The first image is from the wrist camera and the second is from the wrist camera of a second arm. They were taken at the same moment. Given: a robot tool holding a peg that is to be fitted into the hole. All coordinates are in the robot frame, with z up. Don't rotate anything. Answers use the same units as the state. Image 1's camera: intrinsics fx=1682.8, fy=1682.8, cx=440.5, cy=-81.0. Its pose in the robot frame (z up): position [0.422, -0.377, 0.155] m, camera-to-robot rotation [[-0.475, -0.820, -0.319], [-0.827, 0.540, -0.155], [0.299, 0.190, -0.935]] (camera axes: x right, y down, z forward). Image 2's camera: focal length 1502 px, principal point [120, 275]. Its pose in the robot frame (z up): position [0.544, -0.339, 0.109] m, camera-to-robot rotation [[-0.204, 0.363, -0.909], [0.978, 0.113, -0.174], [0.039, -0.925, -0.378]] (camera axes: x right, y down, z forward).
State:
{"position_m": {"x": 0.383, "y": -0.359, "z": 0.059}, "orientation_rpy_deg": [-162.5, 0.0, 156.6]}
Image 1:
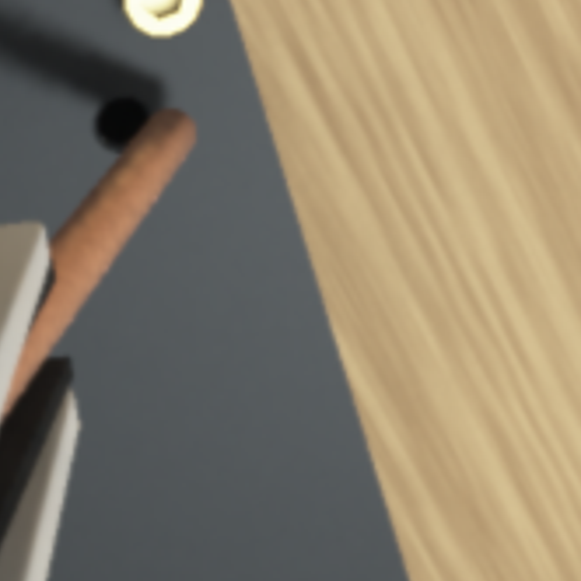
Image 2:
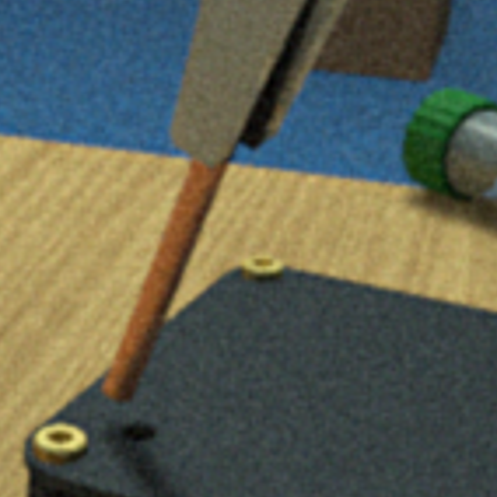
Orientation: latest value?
[-162.5, 0.0, 156.6]

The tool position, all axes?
{"x": 0.383, "y": -0.359, "z": 0.059}
